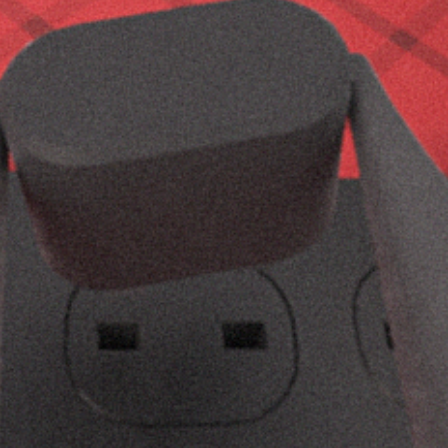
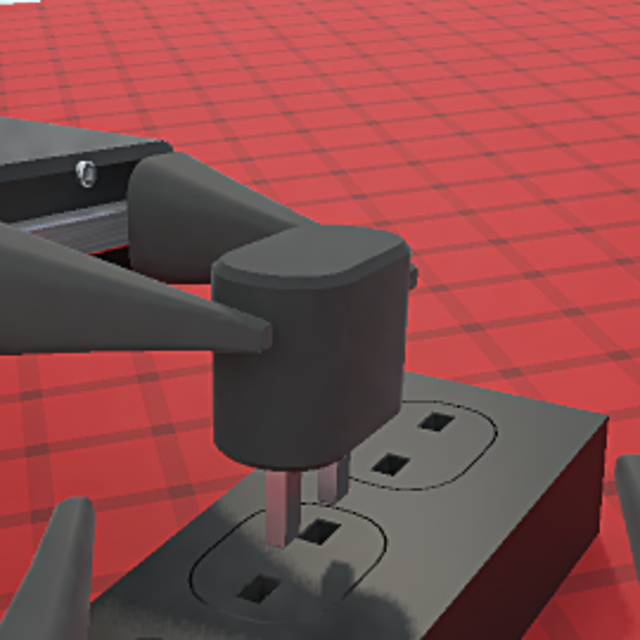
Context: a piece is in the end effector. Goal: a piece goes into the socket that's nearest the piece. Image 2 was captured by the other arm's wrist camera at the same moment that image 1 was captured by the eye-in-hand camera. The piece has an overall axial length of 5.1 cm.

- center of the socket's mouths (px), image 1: (182,335)
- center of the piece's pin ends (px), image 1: (190,273)
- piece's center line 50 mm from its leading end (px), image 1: (175,74)
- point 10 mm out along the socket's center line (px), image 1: (189,307)
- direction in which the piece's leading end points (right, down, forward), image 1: [0.04, 0.63, 0.78]
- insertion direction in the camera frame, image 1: [-0.13, 0.63, 0.77]
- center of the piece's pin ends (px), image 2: (308,519)
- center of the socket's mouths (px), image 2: (289,558)
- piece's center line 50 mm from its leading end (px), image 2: (316,256)
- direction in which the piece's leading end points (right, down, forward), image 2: [-0.05, 0.89, 0.45]
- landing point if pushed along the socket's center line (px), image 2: (312,567)
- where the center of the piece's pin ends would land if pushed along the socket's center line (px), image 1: (183,306)
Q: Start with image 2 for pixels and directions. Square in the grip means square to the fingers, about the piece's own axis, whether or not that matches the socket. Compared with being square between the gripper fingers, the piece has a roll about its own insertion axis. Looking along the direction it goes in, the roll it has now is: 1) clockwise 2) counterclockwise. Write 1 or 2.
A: 2
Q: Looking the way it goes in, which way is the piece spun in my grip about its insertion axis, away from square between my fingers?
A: Counterclockwise
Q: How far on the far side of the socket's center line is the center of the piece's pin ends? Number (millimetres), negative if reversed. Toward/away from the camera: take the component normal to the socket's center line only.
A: -4
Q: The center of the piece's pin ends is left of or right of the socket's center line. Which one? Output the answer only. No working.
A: right
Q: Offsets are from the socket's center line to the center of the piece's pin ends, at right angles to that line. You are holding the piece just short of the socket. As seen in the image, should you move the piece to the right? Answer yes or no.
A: No
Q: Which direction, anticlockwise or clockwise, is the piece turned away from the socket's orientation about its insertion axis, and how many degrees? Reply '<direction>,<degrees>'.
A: anticlockwise,7
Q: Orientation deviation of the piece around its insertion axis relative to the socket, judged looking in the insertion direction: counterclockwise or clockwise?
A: counterclockwise
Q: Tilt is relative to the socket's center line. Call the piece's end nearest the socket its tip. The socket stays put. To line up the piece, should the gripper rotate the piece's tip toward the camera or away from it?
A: Rotate the tip 8° away from the camera.
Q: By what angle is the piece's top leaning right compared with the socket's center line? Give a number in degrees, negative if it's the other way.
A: 6
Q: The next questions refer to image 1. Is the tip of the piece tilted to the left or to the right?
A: The tip is tilted to the right.
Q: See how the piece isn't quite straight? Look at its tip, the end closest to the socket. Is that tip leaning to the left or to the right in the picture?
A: Right
